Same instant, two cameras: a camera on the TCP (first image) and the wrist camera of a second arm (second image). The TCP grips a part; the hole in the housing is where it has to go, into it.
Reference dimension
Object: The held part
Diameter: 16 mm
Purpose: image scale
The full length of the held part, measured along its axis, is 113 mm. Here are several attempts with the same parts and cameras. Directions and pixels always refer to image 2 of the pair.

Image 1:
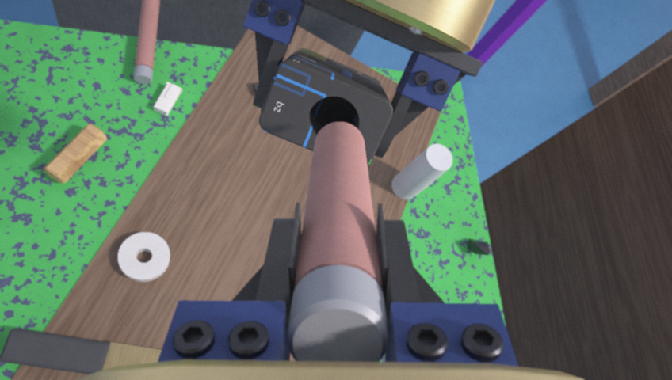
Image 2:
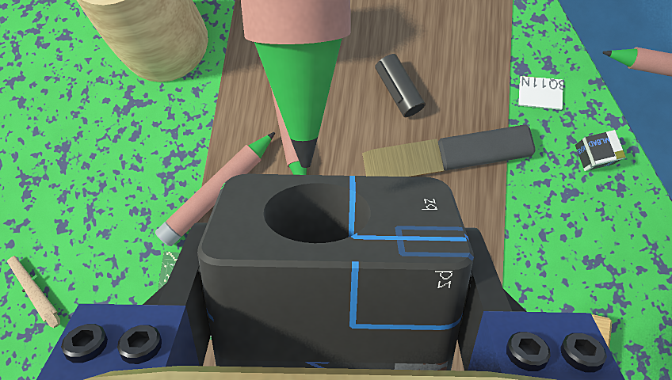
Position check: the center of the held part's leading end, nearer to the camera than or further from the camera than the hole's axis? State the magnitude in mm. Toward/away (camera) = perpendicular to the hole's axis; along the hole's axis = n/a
1.9 mm nearer
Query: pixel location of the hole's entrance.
(317, 210)
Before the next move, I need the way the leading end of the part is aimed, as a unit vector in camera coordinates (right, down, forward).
[0.03, 0.89, 0.45]

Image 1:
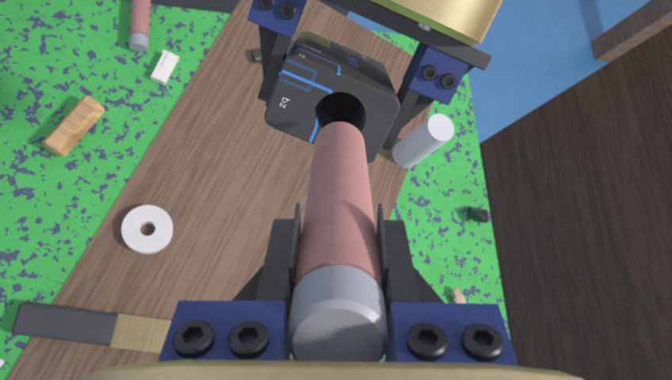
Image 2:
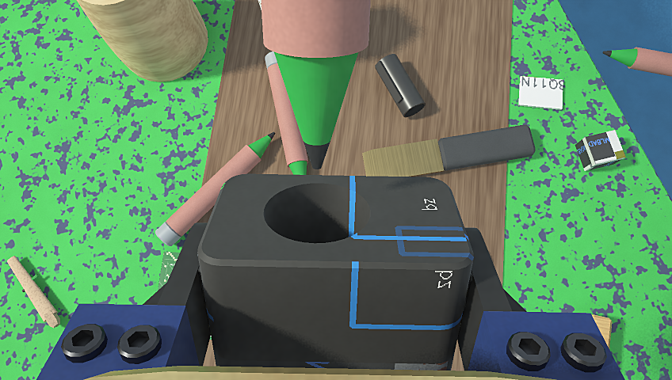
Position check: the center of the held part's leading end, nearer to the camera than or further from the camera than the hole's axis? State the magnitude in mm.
0.0 mm
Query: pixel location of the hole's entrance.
(317, 210)
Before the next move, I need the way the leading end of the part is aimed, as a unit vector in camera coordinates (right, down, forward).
[-0.01, 0.85, 0.52]
